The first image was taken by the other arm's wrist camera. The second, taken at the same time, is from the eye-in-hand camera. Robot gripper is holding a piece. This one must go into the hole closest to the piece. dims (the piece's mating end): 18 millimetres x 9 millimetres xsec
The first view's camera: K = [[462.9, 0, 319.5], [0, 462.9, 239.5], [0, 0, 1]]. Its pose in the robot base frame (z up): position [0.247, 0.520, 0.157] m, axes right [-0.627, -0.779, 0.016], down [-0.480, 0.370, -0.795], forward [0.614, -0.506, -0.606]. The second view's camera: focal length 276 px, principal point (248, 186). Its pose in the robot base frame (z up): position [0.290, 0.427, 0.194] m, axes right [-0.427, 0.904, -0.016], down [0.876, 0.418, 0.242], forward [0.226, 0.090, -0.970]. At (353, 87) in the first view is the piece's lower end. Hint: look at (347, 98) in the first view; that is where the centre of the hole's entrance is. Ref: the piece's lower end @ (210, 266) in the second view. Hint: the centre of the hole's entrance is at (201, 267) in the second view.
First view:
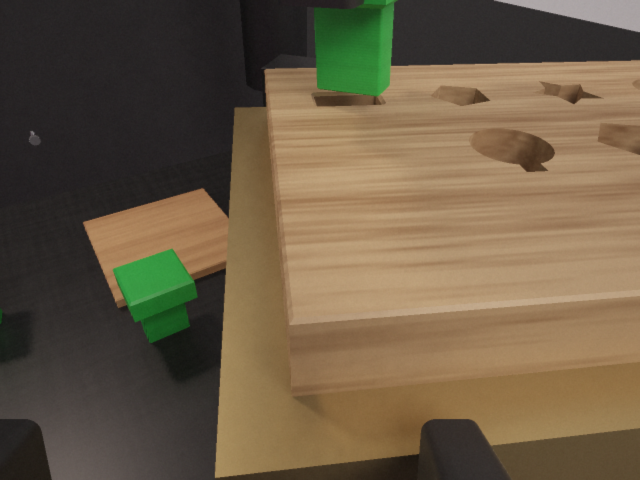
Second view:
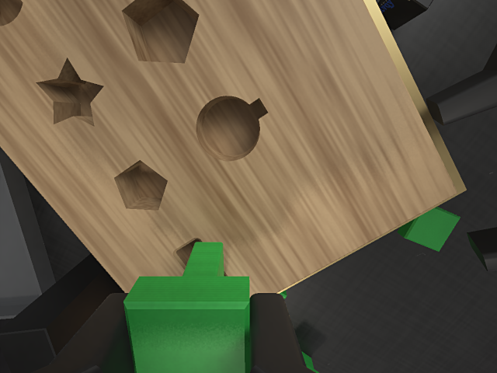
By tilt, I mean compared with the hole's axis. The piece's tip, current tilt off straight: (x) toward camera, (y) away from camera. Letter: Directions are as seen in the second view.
x

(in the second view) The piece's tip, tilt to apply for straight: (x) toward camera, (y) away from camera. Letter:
y

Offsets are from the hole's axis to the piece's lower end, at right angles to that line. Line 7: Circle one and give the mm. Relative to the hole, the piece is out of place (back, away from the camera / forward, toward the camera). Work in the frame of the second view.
Forward, toward the camera, 3.9 mm

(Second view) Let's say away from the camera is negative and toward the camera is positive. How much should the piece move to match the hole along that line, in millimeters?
-3.9 mm

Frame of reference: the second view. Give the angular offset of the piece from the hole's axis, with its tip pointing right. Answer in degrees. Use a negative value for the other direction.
-2

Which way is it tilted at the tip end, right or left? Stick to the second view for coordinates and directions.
left

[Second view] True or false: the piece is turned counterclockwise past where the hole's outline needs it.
False

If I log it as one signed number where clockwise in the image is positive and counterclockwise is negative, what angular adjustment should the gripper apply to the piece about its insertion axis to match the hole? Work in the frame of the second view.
-33°
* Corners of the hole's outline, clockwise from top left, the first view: (313, 93), (376, 91), (383, 103), (317, 105)
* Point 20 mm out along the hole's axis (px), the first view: (351, 22)
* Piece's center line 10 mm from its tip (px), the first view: (353, 49)
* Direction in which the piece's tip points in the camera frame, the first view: [0.04, 0.80, 0.60]
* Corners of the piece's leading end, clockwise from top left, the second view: (194, 241), (223, 241), (224, 290), (197, 290)
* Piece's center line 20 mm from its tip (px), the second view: (199, 311)
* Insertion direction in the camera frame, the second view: [0.02, -0.24, 0.97]
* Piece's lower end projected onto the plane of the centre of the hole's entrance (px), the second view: (212, 259)
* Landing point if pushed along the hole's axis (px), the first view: (352, 104)
